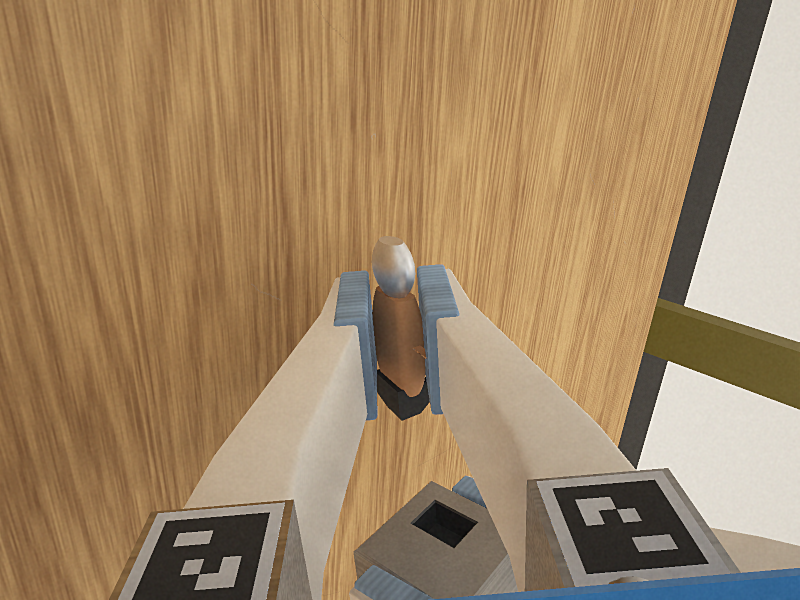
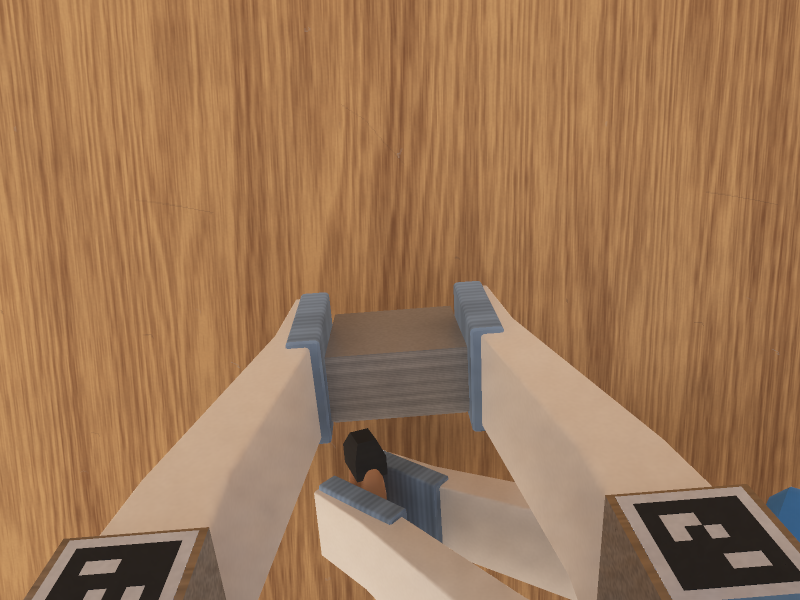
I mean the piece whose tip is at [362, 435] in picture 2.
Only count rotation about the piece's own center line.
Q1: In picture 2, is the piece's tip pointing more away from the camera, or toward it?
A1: Toward
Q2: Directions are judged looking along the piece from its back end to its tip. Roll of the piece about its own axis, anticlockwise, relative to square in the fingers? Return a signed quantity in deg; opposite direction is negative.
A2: 28
